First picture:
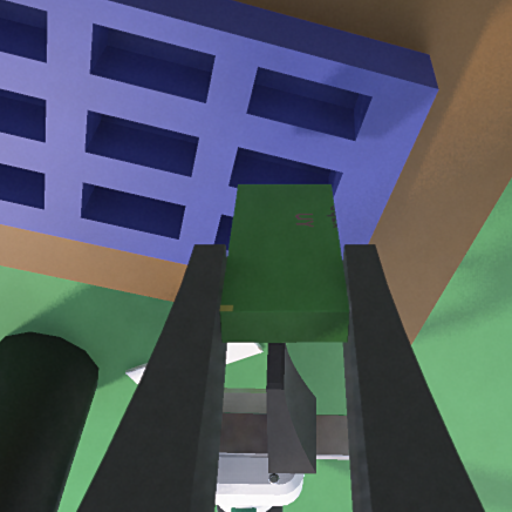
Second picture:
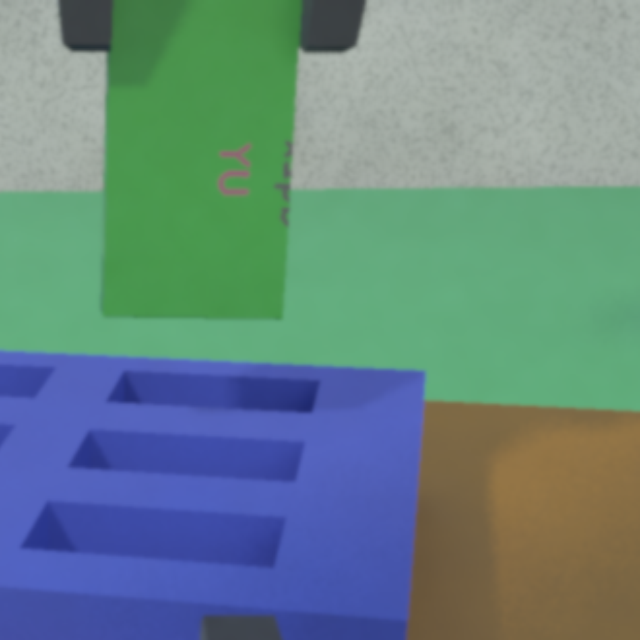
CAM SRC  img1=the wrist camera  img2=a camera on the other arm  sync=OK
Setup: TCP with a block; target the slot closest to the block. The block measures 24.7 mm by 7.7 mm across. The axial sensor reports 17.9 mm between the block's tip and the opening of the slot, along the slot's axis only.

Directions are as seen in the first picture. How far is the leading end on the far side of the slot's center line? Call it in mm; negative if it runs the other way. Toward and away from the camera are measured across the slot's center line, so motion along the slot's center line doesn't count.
-7.2
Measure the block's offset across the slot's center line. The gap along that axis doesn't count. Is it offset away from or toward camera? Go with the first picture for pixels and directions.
Toward
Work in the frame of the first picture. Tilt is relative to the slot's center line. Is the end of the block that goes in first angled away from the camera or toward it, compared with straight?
away
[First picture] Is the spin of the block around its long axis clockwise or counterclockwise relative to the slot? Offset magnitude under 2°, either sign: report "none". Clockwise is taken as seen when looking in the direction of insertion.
Counterclockwise
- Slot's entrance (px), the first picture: (285, 179)
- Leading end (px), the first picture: (284, 197)
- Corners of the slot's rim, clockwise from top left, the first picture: (238, 146), (343, 172), (328, 209), (228, 186)
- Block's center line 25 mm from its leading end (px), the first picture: (284, 245)
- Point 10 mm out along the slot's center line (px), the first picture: (283, 200)
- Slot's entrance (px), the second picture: (187, 454)
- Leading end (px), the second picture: (190, 315)
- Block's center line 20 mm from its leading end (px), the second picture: (196, 165)
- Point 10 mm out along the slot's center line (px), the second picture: (188, 387)
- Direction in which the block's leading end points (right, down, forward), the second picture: [-0.02, 0.96, 0.29]
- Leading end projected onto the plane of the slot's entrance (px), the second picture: (189, 435)
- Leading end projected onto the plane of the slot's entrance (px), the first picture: (288, 159)
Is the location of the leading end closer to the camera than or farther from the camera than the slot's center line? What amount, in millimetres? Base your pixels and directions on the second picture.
7.2 mm farther
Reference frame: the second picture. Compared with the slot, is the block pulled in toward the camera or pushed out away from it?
Pushed out
